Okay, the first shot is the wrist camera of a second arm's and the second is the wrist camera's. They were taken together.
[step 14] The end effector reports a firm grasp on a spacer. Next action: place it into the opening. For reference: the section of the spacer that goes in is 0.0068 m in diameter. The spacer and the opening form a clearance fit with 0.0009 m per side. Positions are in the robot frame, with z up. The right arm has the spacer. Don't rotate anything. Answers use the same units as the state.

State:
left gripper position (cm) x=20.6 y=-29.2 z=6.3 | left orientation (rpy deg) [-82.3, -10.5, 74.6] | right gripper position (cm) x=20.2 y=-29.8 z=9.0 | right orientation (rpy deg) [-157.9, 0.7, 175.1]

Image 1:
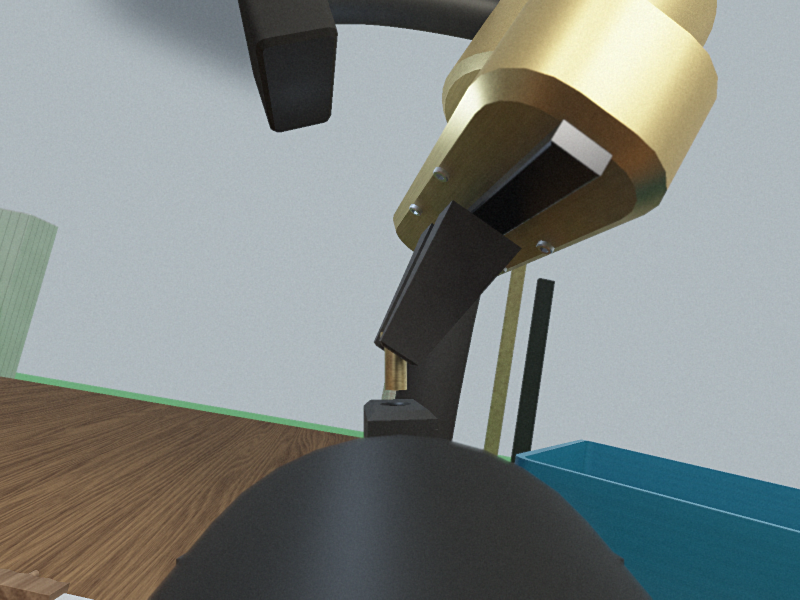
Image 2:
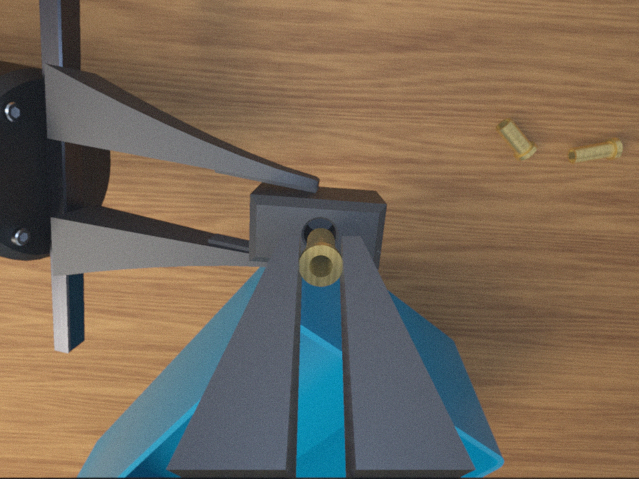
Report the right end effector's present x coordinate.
20.2 cm
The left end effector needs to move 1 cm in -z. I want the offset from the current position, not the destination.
x=0.0 y=0.0 z=-1.0
